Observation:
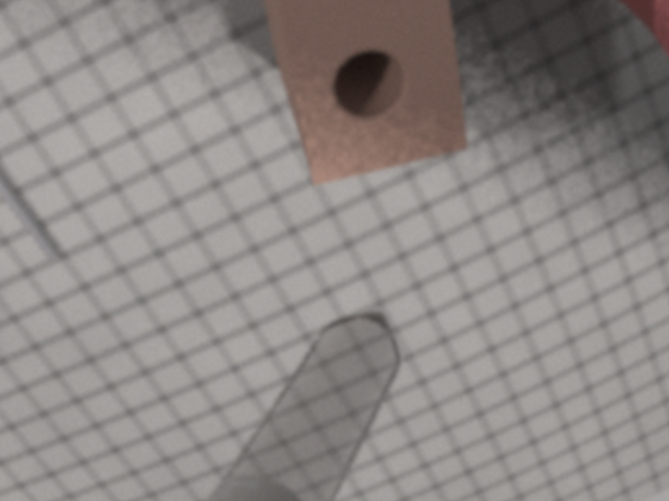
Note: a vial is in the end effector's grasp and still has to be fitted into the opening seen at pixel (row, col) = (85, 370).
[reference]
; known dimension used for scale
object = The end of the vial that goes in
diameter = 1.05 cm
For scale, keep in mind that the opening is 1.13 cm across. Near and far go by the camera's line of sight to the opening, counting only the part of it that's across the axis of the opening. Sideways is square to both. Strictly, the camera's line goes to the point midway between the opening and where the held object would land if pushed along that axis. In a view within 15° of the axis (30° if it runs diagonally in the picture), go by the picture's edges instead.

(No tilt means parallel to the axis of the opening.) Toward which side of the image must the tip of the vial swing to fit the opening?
Left
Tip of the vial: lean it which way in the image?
Left
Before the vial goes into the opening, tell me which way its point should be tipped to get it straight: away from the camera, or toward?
Toward
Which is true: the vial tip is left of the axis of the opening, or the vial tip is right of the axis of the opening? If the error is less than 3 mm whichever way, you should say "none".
Left
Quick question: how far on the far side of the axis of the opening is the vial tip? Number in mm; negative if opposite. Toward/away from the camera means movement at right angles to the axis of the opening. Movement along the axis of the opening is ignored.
10
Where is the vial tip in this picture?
(377, 319)
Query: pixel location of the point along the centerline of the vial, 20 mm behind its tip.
(331, 401)
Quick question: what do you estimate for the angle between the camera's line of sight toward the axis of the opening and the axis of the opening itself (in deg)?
27
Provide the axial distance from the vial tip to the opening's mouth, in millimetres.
41
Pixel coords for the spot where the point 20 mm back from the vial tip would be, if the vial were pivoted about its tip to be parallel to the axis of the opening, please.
(410, 424)
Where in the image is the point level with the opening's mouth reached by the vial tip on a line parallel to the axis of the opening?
(327, 167)
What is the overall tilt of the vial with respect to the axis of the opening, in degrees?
27
